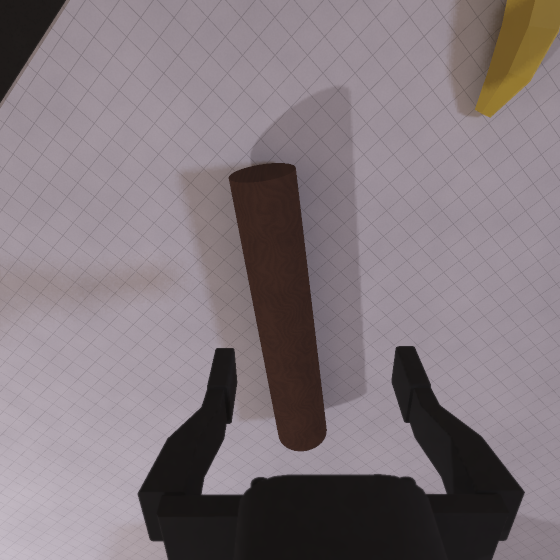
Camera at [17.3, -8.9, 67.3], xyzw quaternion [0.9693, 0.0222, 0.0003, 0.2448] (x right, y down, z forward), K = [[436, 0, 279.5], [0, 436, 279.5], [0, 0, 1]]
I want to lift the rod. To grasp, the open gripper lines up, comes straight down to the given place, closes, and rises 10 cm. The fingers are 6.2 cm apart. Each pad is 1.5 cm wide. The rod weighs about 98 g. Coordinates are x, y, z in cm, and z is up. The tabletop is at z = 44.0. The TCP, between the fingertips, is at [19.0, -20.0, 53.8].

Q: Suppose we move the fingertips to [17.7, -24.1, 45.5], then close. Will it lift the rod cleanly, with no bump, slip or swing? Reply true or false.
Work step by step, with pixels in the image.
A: Open fingertips: [228, 330] and [330, 329]
Their height above the table: 1.5 cm
Way in: clear.
The fingers overlap it by 1.9 cm from their tips.
Width at the pads: 3.4 cm
Once gripped, the pads press on it about 5° from head-on.
Weight: about 98 g
Center of mass: [285, 323], 0.6 cm horizontally from the middle of where it's gripped
The pads can hold that.
Answer: true
